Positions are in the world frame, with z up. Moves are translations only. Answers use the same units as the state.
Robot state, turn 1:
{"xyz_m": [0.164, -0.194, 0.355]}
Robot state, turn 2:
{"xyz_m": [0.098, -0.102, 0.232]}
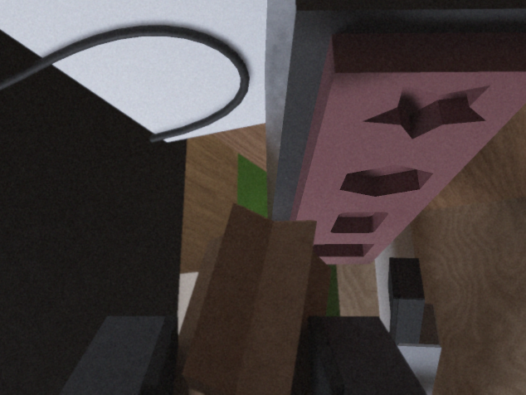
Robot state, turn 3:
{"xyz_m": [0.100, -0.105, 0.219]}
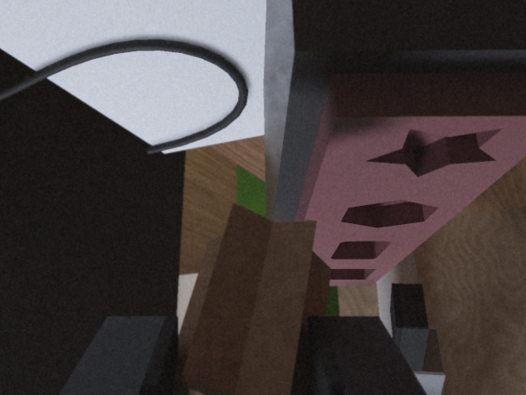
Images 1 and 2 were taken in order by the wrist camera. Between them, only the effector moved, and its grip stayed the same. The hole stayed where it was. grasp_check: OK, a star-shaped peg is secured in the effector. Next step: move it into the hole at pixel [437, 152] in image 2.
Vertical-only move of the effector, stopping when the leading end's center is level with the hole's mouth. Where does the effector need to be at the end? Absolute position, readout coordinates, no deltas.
[0.100, -0.105, 0.198]

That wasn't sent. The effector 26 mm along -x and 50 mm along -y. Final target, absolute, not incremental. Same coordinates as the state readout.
[0.074, -0.155, 0.219]

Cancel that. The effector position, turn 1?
[0.164, -0.194, 0.355]
